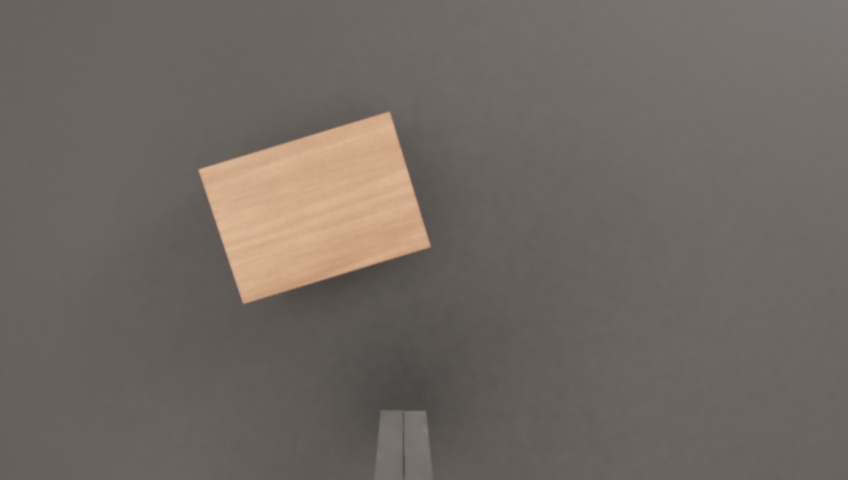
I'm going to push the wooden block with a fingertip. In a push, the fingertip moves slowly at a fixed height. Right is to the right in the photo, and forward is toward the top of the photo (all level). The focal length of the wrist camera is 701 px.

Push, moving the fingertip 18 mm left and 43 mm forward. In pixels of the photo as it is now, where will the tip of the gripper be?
(314, 247)

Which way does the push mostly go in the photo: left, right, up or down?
up

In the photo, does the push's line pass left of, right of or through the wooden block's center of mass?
Left of it

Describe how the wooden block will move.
It slides, and turns clockwise by about 20° (seen from above).
